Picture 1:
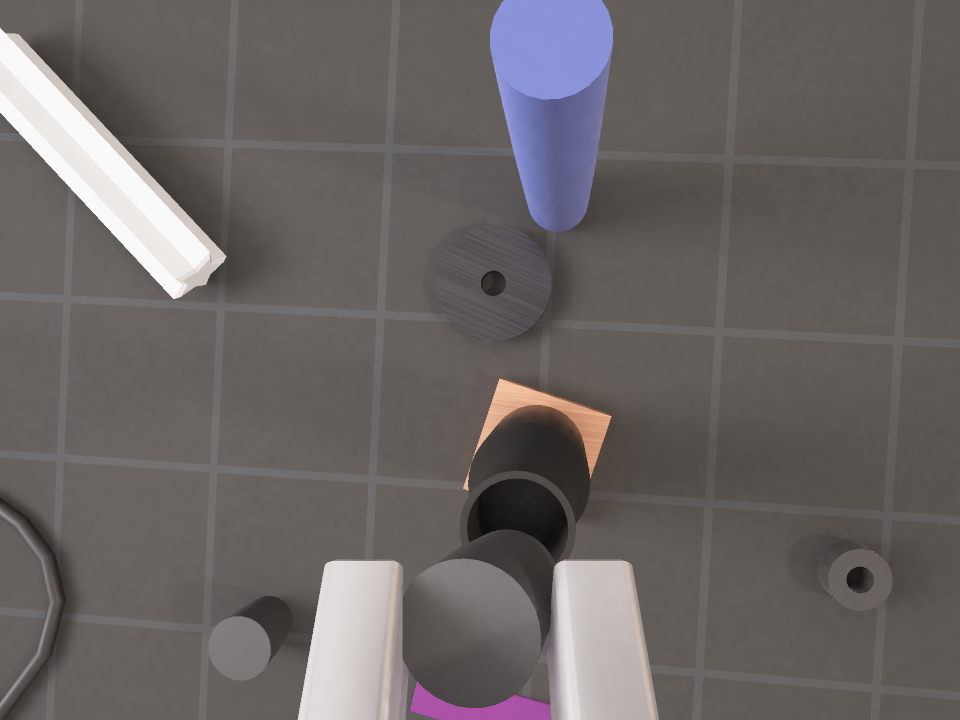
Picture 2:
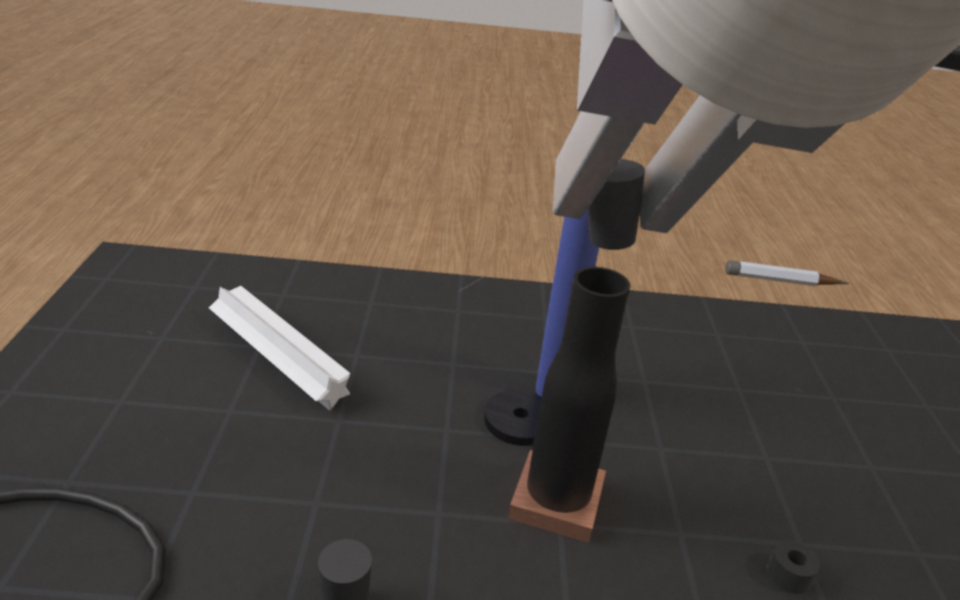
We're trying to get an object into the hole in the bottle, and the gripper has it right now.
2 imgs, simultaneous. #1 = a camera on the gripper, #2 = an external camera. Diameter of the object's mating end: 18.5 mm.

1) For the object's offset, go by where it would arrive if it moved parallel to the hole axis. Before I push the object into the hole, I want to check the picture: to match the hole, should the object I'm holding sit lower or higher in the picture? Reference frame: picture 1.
higher

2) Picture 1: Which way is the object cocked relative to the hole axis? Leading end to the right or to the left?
Right

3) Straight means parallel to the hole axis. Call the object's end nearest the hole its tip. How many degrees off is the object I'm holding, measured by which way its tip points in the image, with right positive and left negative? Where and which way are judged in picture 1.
8°

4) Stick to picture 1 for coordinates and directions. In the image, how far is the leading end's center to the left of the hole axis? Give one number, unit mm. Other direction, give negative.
0
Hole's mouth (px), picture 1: x=517, y=528
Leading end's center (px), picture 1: x=509, y=579
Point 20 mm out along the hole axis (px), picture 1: x=510, y=555
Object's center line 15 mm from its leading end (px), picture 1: x=487, y=607
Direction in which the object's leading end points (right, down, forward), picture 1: [0.24, -0.01, 0.97]
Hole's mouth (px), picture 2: x=602, y=281
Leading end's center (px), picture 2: x=612, y=239
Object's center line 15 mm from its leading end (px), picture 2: x=614, y=201
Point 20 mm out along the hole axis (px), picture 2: x=611, y=234
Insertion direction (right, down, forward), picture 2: [-0.09, 0.84, 0.54]
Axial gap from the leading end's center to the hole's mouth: 20 mm
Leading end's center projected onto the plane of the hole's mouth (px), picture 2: x=603, y=286
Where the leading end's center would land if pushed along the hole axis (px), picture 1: x=516, y=549

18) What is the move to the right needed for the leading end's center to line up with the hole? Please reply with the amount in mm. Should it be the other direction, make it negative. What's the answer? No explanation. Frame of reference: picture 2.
-1

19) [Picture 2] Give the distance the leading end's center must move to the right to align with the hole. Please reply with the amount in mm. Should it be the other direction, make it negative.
-1
